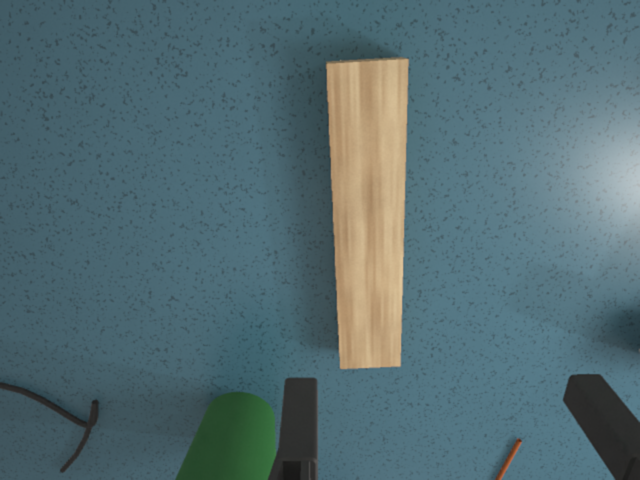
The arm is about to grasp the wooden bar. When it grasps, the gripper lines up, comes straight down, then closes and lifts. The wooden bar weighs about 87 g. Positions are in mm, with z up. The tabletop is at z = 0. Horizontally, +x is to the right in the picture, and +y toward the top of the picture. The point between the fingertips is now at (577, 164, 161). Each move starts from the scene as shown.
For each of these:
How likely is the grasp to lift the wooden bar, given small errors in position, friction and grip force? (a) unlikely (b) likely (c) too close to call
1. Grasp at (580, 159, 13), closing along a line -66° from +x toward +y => a
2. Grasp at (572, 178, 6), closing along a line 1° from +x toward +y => b
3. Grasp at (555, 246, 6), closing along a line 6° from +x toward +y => a
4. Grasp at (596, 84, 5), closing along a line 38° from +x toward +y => a
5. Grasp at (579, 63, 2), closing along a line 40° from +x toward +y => c
